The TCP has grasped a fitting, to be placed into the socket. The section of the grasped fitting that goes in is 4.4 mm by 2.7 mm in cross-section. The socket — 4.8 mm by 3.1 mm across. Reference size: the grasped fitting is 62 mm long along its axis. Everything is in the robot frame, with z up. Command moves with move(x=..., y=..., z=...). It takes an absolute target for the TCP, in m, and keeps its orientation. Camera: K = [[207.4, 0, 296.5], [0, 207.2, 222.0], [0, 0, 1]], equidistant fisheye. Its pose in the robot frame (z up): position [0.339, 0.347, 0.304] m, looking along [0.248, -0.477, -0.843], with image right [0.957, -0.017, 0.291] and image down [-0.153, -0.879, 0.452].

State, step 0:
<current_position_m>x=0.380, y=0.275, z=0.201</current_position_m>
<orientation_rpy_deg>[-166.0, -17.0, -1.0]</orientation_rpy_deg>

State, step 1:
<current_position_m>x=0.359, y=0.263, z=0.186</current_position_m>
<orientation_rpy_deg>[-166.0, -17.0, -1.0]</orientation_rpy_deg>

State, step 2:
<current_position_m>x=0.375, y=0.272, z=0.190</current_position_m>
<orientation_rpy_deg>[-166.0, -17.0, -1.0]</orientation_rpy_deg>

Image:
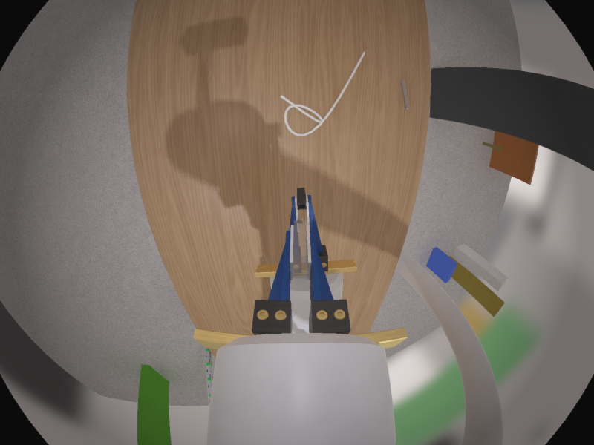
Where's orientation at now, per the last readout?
[-166.0, -17.0, -1.0]
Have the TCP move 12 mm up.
move(x=0.375, y=0.272, z=0.202)
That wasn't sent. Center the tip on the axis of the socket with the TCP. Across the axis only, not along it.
move(x=0.377, y=0.277, z=0.191)
